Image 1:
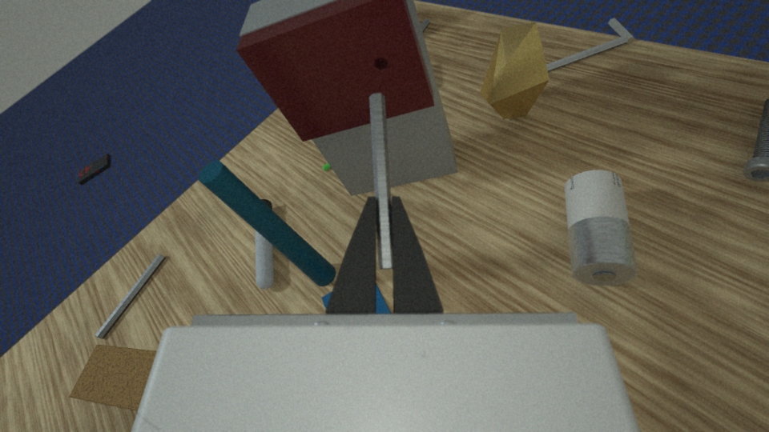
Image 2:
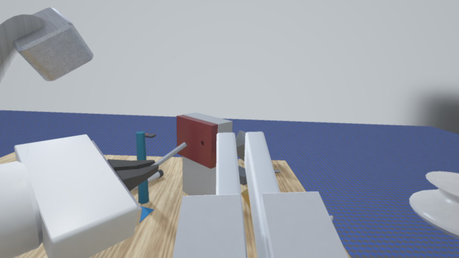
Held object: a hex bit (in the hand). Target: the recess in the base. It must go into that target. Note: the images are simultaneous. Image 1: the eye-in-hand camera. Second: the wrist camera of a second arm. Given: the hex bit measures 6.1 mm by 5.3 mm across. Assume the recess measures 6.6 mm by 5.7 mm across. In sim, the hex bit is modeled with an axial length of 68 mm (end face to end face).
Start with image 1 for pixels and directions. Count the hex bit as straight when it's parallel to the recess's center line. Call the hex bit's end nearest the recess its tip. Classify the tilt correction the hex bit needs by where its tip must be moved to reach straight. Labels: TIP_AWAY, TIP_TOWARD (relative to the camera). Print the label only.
TIP_AWAY

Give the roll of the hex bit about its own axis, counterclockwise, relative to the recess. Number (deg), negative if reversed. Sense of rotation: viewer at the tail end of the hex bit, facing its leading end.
-19

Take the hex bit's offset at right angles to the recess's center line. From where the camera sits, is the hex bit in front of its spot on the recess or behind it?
in front

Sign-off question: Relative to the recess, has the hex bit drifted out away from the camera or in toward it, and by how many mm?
In toward the camera, 4 mm

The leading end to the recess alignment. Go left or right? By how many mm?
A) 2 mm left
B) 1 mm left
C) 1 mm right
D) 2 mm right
D

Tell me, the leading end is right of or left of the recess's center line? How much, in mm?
left, 2 mm

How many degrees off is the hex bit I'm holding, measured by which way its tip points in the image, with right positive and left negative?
-3°
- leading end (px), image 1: [377, 95]
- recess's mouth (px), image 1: [381, 64]
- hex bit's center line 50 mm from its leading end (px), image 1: [384, 220]
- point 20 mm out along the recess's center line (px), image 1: [381, 93]
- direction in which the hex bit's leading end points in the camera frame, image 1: [-0.06, -0.99, 0.15]
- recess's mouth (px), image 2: [202, 143]
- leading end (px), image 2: [185, 144]
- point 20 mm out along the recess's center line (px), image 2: [190, 146]
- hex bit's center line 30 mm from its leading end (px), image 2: [165, 158]
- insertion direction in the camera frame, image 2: [0.68, -0.16, 0.72]
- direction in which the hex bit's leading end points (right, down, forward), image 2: [0.70, -0.53, 0.48]
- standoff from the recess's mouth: 27 mm
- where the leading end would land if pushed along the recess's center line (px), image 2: [202, 139]
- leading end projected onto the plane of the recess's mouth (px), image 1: [377, 55]

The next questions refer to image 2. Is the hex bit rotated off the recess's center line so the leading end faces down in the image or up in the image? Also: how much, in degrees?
up, 21°

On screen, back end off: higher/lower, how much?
Lower, 21°
